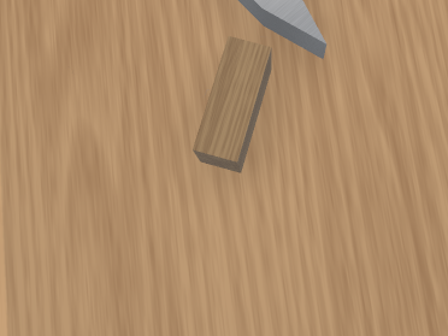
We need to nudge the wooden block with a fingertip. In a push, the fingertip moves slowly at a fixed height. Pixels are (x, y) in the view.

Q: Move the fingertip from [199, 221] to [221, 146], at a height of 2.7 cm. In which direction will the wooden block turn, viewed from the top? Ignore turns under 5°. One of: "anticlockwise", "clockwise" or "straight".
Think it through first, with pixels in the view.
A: In the view, it goes mostly up.
The center of mass is at [234, 106].
The push's line passes through the center of mass.
Pushing up, through the center of mass, slides it with almost no turn.
Answer: straight
